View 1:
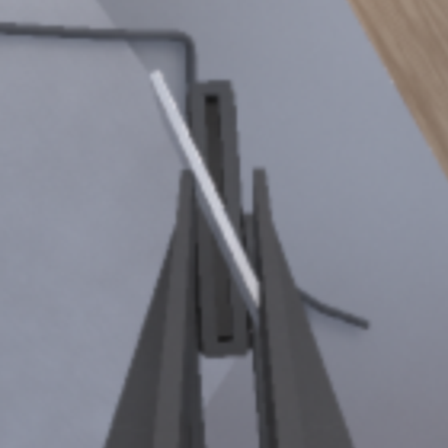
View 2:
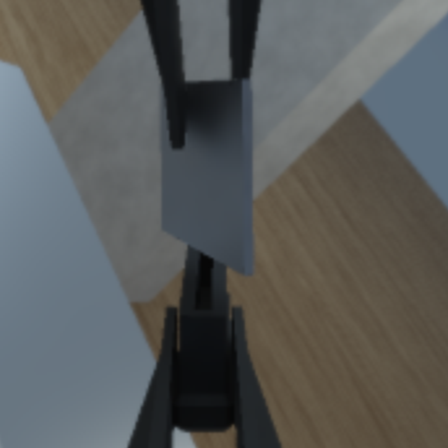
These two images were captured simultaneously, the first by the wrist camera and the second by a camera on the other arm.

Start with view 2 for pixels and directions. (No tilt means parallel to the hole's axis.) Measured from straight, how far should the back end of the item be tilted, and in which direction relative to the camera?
5°, toward the camera
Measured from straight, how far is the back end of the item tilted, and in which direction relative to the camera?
5°, away from the camera
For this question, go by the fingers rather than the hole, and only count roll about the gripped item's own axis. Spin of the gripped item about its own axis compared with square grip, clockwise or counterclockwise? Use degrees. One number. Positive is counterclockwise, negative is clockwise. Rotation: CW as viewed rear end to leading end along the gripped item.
25
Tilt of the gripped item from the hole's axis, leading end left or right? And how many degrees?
right, 1°
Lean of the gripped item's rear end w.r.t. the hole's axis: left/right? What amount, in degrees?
left, 1°
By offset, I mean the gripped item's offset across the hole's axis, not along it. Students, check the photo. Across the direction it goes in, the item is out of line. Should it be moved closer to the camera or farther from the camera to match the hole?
Farther
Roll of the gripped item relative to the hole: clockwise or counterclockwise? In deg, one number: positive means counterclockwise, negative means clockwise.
22
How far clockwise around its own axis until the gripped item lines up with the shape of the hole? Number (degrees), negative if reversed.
22
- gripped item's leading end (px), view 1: [215, 225]
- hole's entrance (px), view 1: [218, 213]
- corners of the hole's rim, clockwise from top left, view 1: [203, 94], [218, 93], [233, 341], [217, 342]
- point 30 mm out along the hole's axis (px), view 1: [219, 207]
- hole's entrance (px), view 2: [205, 265]
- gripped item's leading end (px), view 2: [201, 250]
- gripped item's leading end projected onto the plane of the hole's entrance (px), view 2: [201, 269]
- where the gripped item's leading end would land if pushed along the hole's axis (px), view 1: [214, 226]
